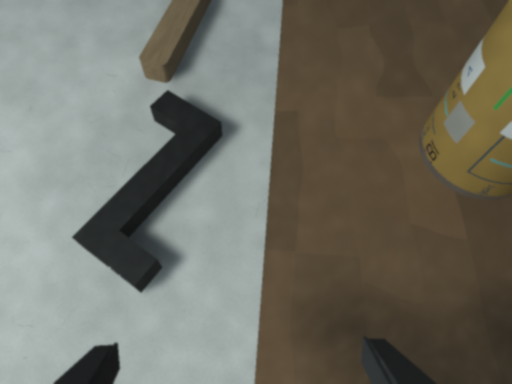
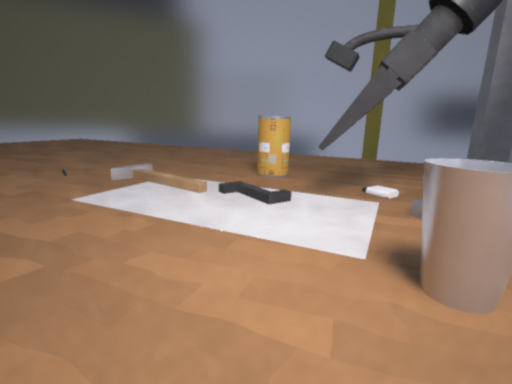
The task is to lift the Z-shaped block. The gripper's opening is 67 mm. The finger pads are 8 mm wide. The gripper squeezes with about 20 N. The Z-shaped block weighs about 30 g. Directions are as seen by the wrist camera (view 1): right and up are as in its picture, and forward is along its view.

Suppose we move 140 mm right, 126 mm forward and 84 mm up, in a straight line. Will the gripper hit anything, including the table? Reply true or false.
true
